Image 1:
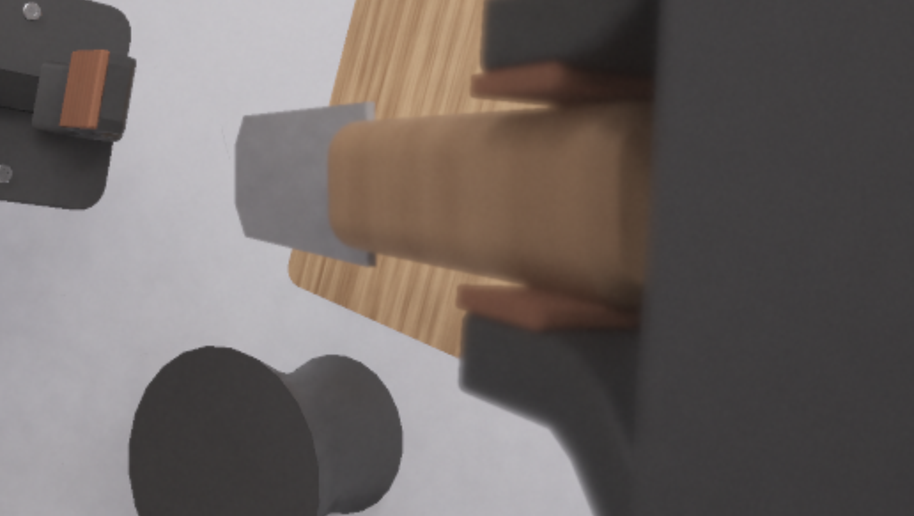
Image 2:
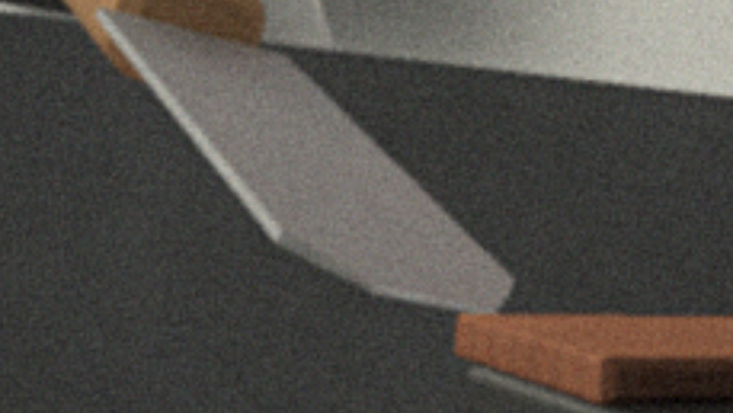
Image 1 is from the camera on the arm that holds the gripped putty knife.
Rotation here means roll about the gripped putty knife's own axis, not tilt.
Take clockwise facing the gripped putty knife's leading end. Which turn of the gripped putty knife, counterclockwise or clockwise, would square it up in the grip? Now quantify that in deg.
Counterclockwise, 5°
